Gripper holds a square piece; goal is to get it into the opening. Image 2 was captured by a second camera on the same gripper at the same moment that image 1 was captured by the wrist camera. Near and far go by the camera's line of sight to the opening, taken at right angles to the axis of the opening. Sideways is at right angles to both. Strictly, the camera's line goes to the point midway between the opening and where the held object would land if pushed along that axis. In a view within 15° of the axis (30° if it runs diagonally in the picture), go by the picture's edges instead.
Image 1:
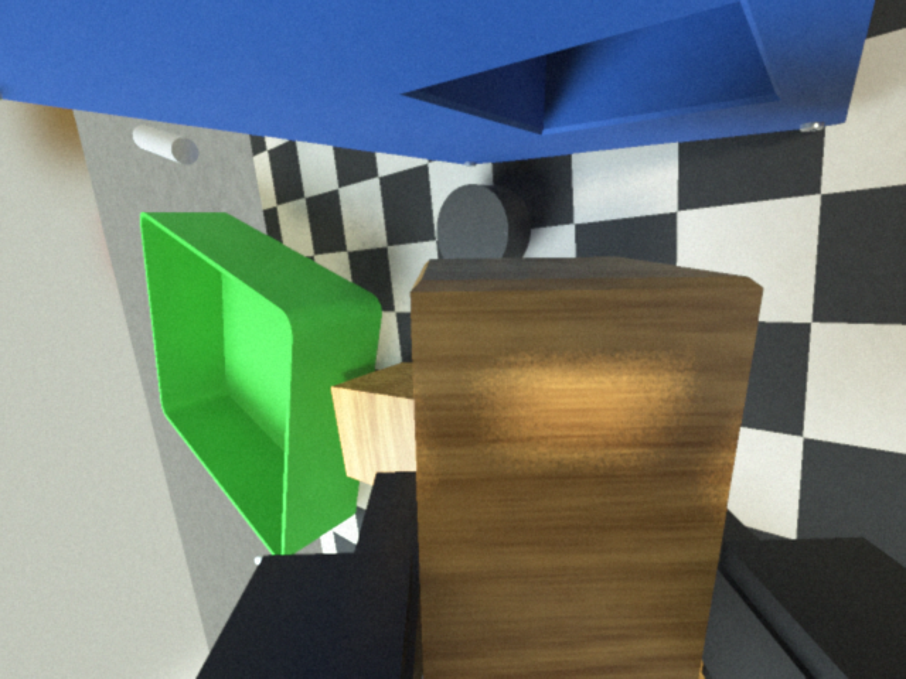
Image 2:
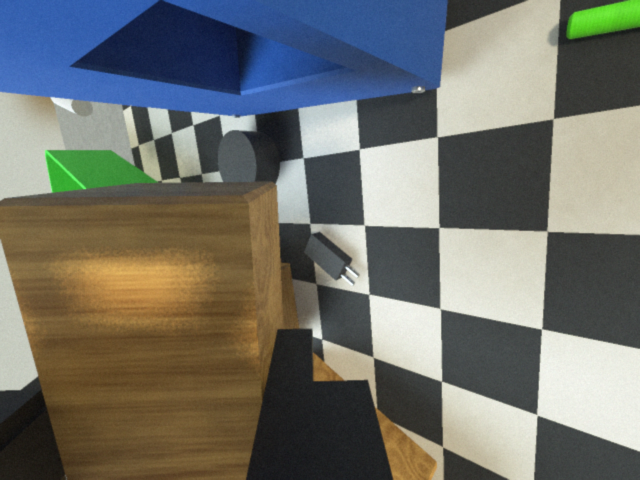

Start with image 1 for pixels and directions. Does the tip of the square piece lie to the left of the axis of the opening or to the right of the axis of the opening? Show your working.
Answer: Tip at (547, 265), opening at (598, 97)
Gap along the axis ≈ 26.6 mm
Pushed straight in, it lands at (555, 79)
Its miss has a component of 44.1 px to the left
Scale that way ≈ 6.71 px/mm
Offset = 44.1 / 6.71 = 6.6 mm
Answer: Left
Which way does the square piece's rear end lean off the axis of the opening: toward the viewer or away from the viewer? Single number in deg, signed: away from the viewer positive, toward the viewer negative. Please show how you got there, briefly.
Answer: If it were straight, the square piece would be seen about 96° from end-on
It's seen about 94° from end-on
Its rear end leans 96 - 94 = 2° toward the viewer, so its tip points away from the viewer
Answer: -2
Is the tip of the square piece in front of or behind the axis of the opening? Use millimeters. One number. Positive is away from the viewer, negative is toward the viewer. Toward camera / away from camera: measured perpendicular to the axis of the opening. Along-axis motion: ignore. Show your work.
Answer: Image 1: tip at (547, 265), opening at (598, 97)
Image 2: tip at (175, 187), opening at (218, 68)
Let g be the gap along the axis, d the offset away from image 1's camera, and s the offset to the right in image 1
s ≈ -6.6 mm
In image 1 it looks 23.1 mm out along the axis: 0.97 g + 0.23 d + 0.01 s = 23.1
In image 2 it looks -11.7 mm across the axis (right is positive): 0.52 d + 0.85 s = -11.7
Solving: g = 26.7 mm, d = -11.7 mm
Answer: -11.7
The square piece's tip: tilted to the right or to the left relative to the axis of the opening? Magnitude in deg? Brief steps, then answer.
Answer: Tip at (547, 265)
50 mm back along its center line: (535, 532)
If it were straight, that would be at (535, 527)
The difference has a component of 0.9 px to the right
At about 5.38 px/mm, that's 0.9 / 5.38 = 0.2 mm
Its rear end leans asin(0.2 / 50) = 0° that way
Answer: 0°
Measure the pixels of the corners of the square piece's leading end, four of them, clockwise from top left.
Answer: (430, 258), (618, 256), (748, 276), (420, 280)
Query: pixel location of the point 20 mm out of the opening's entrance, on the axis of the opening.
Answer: (589, 222)
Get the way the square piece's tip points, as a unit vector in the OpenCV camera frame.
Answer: [-0.01, -0.97, -0.24]
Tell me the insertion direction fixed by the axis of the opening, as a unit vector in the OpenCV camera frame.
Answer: [-0.01, -0.96, -0.27]
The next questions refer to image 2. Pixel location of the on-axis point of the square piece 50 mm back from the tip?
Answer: (199, 376)
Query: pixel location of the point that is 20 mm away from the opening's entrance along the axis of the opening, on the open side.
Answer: (226, 156)
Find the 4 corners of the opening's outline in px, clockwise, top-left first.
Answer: (75, 66), (164, 4), (351, 70), (240, 94)
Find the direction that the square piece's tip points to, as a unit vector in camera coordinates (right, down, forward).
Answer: [-0.01, -0.97, -0.24]
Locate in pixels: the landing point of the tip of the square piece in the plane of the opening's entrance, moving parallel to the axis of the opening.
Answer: (157, 56)
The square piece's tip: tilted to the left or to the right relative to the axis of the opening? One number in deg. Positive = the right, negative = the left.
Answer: 1
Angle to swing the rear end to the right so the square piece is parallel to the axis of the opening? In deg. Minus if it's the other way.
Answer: 1
